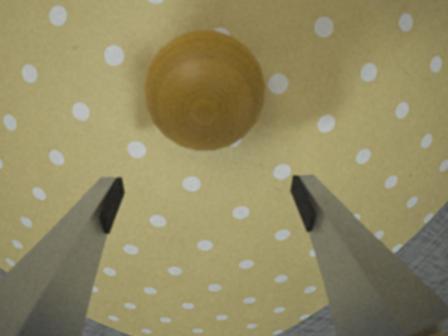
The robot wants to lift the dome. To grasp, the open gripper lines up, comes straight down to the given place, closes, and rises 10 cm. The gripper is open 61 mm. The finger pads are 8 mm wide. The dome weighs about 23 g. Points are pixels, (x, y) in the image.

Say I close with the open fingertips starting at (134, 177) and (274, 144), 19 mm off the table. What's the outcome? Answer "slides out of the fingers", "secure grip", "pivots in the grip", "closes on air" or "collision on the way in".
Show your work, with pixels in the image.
Way in: clear.
Between the pads: nothing. They close 2 mm to the side of it.
Answer: closes on air
